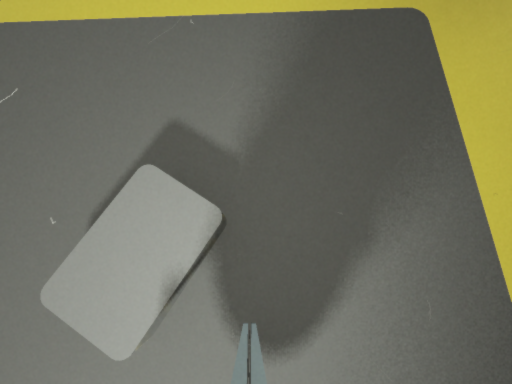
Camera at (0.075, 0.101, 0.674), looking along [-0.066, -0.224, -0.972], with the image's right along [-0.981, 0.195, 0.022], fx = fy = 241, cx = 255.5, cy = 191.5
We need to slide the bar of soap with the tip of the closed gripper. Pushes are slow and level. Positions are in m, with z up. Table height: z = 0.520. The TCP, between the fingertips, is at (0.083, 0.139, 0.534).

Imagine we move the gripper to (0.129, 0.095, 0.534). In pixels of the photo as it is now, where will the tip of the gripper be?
(153, 259)

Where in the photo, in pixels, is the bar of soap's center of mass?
(145, 253)

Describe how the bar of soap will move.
It slides along with almost no turn.
